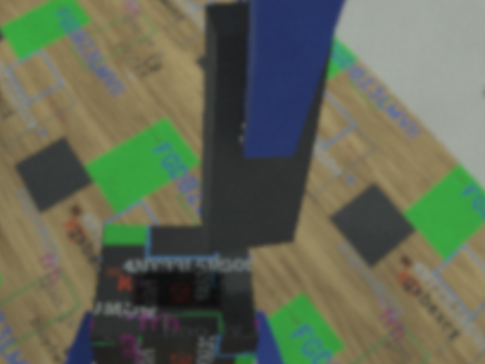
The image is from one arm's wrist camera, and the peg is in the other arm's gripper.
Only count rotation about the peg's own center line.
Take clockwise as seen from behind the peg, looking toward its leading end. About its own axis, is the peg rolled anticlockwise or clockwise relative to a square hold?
Anticlockwise
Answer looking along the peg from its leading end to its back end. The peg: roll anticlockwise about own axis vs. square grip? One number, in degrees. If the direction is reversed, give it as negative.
-7.6
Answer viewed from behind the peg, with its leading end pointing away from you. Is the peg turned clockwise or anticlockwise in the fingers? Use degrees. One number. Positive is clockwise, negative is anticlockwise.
-7.6
